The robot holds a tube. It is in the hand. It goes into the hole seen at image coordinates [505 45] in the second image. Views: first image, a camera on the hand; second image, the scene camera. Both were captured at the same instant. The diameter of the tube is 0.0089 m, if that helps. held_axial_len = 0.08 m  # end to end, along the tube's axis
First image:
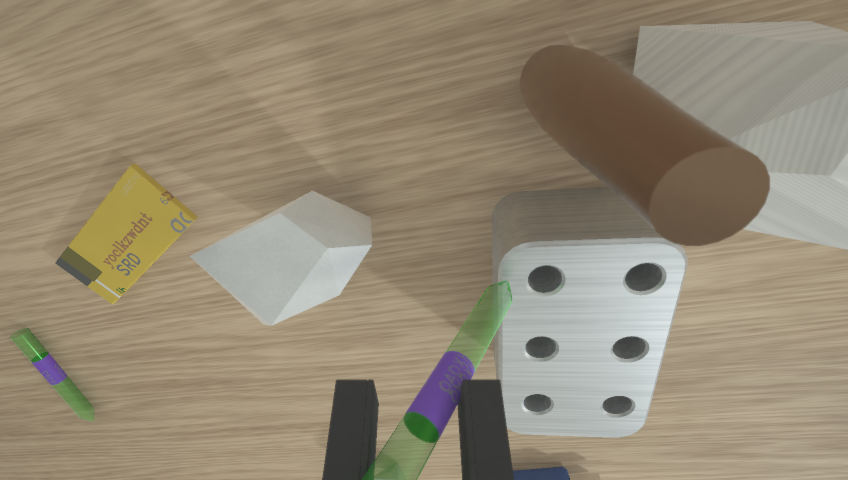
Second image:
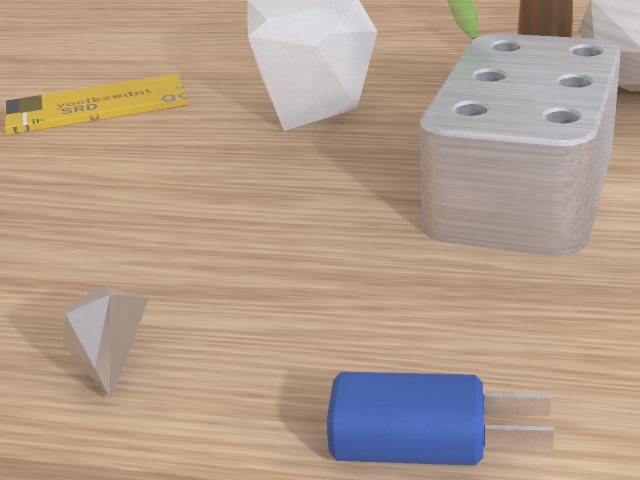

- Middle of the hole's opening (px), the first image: (545,281)
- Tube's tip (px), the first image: (506,283)
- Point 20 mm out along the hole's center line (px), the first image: (556,321)
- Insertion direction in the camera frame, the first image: [0.11, -0.49, 0.87]
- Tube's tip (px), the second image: (474,38)
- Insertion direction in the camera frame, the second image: [0.07, 0.86, 0.51]
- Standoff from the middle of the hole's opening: 2.1 mm
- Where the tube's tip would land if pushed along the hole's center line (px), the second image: (474,43)
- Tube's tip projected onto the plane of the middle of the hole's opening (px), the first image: (505,279)

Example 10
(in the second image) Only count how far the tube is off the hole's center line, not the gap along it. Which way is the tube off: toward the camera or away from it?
Away from the camera, 3.5 mm.

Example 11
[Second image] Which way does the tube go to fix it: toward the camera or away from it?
Toward the camera, 3.5 mm.

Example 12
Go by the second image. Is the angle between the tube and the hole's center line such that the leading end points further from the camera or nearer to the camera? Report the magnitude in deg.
Nearer, 7 degrees

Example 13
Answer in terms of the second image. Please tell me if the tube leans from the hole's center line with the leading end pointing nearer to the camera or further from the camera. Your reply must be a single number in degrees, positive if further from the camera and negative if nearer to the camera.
-7

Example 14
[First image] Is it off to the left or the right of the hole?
left

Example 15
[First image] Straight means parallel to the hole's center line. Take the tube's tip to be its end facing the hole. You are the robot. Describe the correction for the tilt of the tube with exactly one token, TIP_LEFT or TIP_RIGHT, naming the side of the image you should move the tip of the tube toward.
TIP_LEFT
